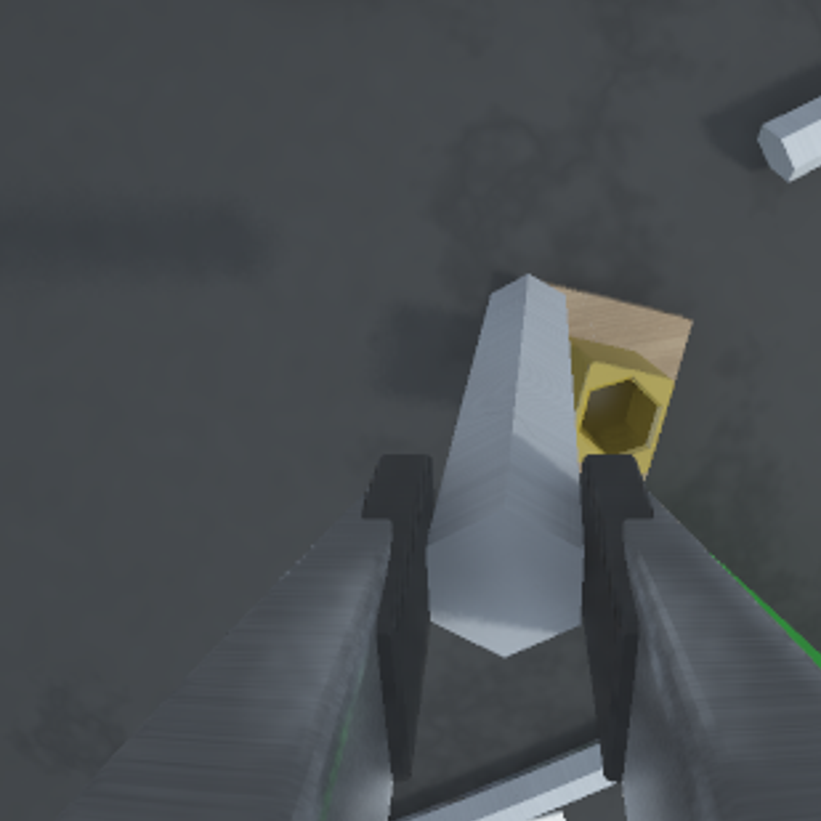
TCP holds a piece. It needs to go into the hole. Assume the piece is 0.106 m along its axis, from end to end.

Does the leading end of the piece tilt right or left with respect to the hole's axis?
right
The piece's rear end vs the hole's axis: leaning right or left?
left
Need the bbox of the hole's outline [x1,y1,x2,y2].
[581, 381, 657, 456]
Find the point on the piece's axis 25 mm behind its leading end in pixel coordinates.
(525, 349)
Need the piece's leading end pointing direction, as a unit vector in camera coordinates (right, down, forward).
[0.05, -0.48, 0.87]
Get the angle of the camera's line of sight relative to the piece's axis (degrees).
15.2
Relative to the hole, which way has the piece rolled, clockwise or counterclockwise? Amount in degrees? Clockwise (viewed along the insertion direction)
13.9° counterclockwise
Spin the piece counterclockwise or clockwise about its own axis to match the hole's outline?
clockwise
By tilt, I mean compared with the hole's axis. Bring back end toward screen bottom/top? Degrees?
Toward screen top, 5.0°
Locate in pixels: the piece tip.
(528, 314)
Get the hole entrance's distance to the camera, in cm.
21.3 cm
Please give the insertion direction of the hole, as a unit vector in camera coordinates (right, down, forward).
[-0.14, -0.40, 0.90]
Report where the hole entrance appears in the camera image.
(619, 419)
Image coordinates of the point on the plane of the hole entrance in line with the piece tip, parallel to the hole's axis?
(516, 302)
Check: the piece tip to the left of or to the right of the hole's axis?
left
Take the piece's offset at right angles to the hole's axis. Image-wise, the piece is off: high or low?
High
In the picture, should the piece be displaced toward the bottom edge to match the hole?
Yes
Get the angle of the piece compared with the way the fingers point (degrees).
3.3
